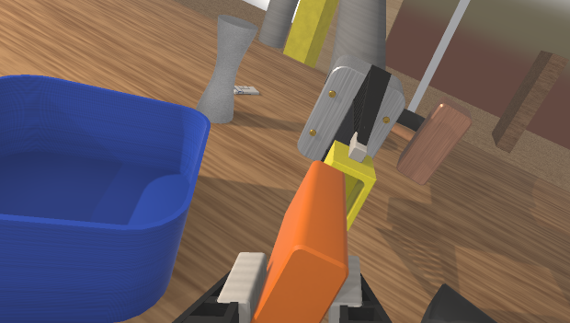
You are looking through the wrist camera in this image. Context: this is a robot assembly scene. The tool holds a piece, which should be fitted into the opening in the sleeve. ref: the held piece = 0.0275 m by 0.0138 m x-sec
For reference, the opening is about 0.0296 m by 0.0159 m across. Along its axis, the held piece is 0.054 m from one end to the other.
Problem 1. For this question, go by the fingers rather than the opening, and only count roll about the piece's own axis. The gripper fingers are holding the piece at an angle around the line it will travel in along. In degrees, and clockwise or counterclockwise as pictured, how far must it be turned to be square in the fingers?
26 degrees, counterclockwise

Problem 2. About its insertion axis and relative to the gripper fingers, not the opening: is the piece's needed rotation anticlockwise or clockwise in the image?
anticlockwise

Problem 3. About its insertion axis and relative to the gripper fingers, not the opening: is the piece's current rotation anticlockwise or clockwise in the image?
clockwise

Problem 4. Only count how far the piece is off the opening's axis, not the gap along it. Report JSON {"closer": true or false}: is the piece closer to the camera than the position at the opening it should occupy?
{"closer": true}

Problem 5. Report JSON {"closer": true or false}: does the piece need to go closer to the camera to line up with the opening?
{"closer": false}

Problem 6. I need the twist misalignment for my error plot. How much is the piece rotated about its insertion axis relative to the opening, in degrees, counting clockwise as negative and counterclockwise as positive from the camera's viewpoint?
-2°

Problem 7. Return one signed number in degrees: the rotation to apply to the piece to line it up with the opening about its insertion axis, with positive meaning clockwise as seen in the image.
-2

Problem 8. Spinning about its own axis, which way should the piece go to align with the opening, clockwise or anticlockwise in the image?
It should go anticlockwise.

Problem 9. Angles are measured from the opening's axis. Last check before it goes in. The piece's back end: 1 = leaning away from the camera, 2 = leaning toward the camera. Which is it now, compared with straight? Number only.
2

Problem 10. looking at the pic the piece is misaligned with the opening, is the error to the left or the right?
to the left

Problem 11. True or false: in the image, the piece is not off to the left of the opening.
False

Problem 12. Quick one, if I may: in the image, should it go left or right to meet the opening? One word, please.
right
